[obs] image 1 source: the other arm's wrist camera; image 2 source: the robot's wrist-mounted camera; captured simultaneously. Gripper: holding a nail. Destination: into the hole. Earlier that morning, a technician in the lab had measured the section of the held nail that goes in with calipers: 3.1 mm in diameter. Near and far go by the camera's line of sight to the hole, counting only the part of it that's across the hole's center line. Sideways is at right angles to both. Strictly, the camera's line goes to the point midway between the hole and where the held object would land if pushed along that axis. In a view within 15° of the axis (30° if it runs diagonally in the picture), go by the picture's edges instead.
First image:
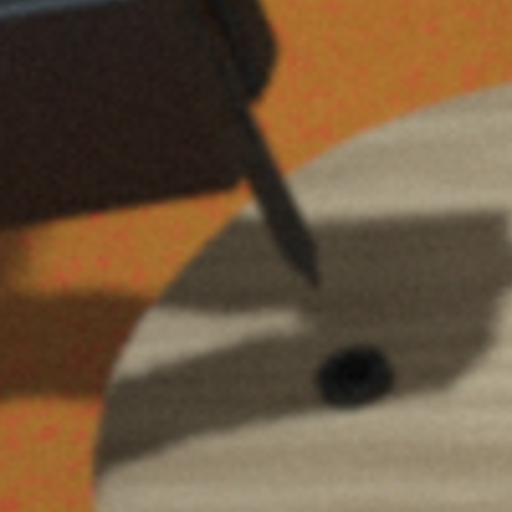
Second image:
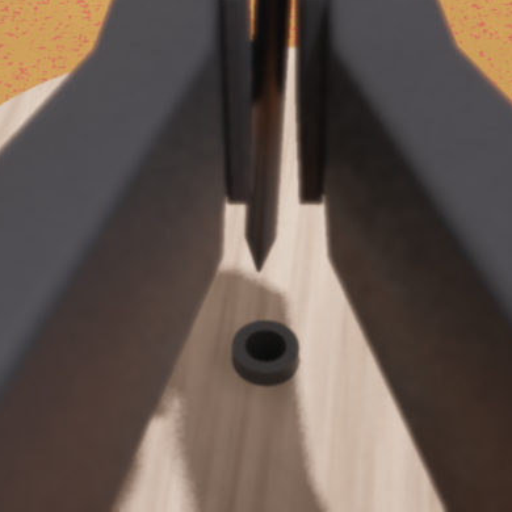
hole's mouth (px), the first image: (351, 370)
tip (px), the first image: (316, 287)
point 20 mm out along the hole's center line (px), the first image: (279, 213)
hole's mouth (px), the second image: (265, 345)
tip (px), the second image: (258, 270)
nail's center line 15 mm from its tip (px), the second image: (265, 149)
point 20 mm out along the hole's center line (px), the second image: (265, 194)
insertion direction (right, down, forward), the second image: [0.04, 0.84, 0.53]
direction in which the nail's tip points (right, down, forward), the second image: [0.00, 0.84, 0.54]
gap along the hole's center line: 10.4 mm
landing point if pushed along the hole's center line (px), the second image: (259, 345)
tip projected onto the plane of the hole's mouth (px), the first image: (352, 365)
